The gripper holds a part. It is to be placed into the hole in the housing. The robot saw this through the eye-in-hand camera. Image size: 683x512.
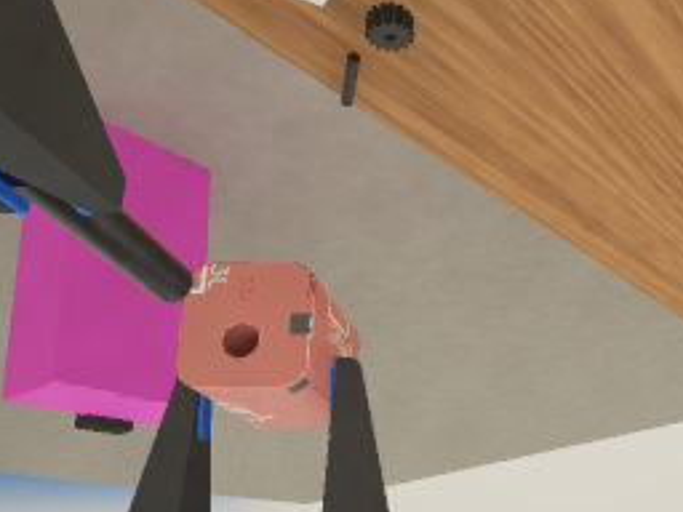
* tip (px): (172, 283)
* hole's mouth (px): (240, 339)
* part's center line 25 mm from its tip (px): (97, 221)
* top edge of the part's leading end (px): (175, 263)
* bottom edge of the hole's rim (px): (238, 357)
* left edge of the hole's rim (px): (222, 339)
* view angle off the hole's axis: 26°
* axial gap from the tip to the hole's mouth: 0.0325 m
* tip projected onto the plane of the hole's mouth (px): (240, 339)
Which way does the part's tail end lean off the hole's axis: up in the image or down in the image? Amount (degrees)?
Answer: 0°
